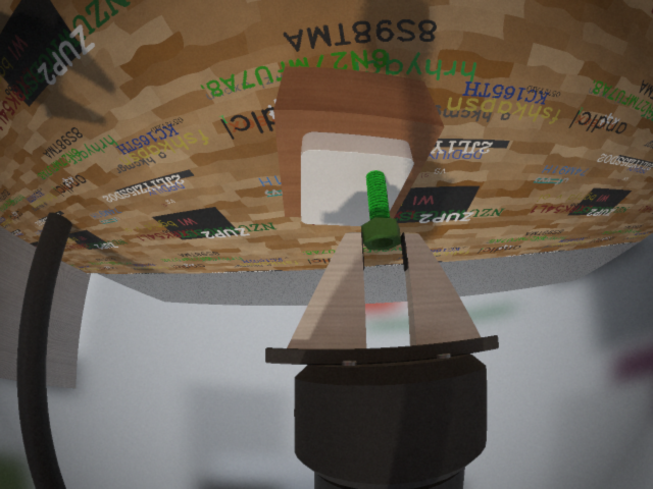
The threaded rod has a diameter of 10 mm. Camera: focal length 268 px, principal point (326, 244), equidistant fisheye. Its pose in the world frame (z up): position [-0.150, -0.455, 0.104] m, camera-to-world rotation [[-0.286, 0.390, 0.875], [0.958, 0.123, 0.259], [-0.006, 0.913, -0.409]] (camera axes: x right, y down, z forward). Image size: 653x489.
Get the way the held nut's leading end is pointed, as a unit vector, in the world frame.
[0.00, -0.01, -1.00]

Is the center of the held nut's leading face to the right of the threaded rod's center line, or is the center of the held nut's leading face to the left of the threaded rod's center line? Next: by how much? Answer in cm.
0.0 cm

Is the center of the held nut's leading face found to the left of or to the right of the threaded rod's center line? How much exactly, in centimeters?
0.0 cm

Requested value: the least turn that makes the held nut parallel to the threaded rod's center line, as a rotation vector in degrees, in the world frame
[0, 0, 0]

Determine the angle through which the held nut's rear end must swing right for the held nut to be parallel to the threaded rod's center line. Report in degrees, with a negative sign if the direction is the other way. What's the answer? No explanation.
0
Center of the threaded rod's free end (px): (380, 219)
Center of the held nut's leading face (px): (380, 226)
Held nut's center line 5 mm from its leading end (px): (381, 235)
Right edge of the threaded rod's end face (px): (390, 218)
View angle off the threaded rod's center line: 61°
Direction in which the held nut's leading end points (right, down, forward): [0.00, -0.91, 0.41]
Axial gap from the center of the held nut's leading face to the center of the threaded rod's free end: 0.3 cm
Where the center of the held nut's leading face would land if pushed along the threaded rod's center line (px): (379, 219)
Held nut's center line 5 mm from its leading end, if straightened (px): (381, 235)
